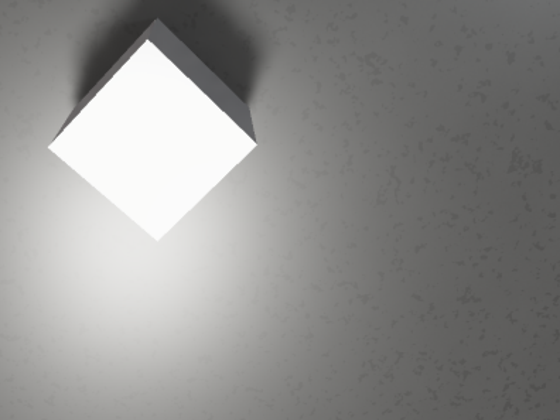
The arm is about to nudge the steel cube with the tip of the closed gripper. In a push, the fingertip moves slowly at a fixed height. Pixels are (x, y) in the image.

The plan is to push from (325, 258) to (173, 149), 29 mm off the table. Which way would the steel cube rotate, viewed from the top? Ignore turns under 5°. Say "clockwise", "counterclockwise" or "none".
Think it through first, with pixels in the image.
In the image, it goes mostly left.
The center of mass is at (157, 126). Projected to the push's height, it's at (155, 136).
The push's line passes through the center of mass.
Pushing left, through the center of mass, slides it with almost no turn.
Answer: none
